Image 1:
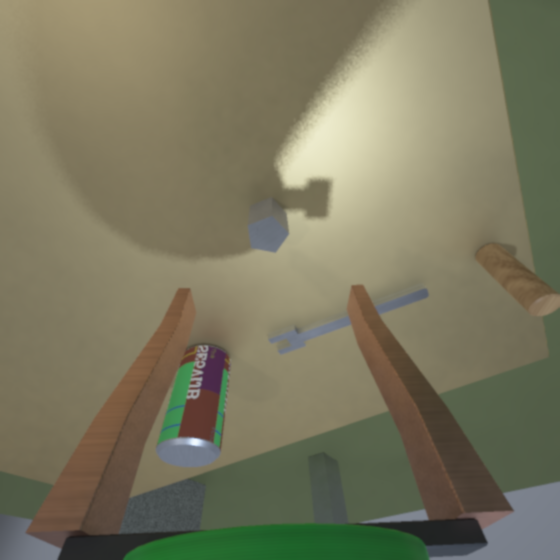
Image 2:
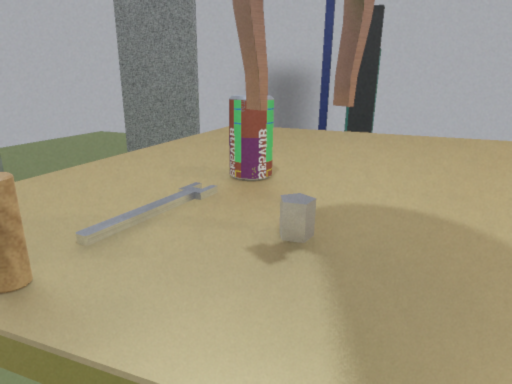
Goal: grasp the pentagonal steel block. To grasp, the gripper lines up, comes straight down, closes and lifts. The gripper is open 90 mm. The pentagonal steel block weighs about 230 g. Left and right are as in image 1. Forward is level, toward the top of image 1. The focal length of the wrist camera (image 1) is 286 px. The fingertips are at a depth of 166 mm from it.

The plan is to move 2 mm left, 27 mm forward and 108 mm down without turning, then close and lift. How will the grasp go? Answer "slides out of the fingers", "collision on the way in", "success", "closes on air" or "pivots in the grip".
closes on air
